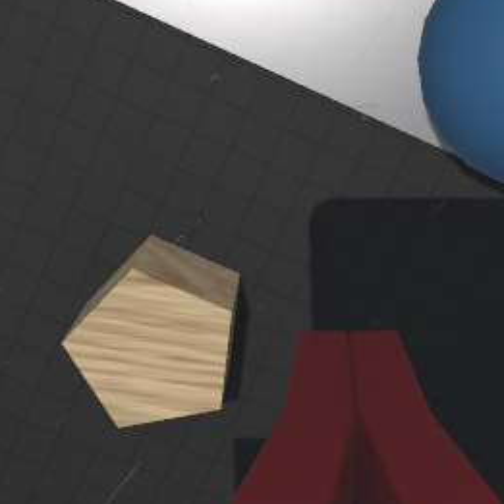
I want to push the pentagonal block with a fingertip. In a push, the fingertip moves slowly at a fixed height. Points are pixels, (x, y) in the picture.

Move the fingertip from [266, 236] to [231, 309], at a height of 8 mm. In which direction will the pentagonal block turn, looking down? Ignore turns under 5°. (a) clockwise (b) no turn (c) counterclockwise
a
